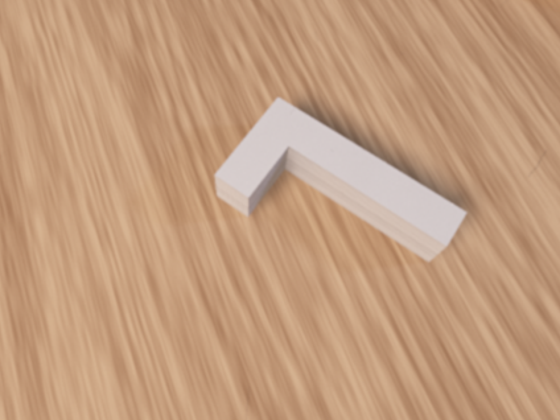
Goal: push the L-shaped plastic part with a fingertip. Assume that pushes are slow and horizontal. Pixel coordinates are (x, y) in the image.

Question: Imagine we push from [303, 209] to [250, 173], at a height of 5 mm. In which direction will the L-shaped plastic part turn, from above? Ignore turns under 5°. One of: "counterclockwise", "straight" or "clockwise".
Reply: clockwise
